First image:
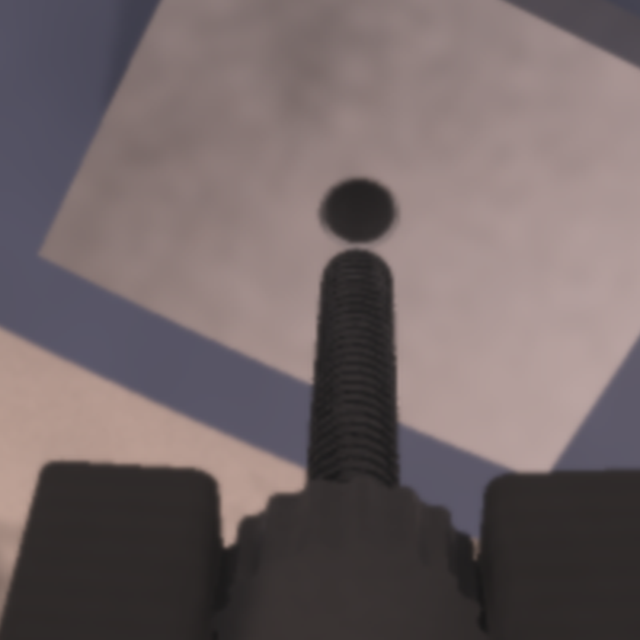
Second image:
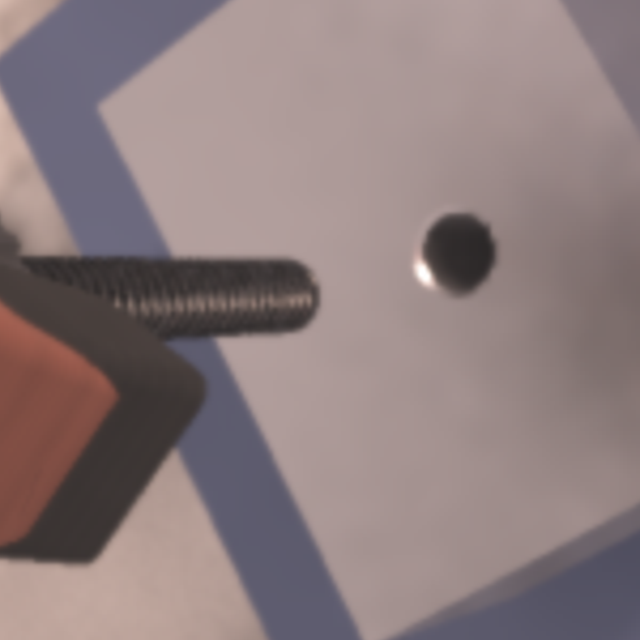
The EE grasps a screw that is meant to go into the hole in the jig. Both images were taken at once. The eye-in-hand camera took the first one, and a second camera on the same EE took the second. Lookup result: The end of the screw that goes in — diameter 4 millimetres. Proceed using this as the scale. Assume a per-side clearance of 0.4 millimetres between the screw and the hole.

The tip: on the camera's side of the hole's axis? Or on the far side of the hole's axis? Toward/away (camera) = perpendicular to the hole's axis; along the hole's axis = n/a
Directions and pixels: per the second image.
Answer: far side

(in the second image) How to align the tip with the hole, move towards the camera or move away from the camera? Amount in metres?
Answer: towards, 0.0015 m

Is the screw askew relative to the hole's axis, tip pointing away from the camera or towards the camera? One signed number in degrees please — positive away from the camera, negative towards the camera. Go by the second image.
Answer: 0

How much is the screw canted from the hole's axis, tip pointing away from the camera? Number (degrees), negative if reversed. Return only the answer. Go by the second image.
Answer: 0

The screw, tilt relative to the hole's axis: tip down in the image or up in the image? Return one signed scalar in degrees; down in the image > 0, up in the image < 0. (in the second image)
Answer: -1
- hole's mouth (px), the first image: [359, 213]
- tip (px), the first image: [357, 279]
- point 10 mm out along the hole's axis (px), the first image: [358, 277]
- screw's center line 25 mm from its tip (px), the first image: [351, 549]
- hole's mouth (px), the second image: [455, 252]
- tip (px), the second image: [289, 295]
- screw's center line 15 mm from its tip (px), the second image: [118, 300]
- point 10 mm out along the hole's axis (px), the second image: [377, 247]
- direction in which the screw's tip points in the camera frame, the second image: [0.60, -0.17, 0.78]
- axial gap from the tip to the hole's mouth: 0.0168 m
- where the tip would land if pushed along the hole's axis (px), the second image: [431, 296]
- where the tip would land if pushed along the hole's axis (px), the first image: [358, 170]

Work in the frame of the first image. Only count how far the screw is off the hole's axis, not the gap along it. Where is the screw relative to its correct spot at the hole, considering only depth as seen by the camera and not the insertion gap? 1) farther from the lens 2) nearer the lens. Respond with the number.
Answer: 2
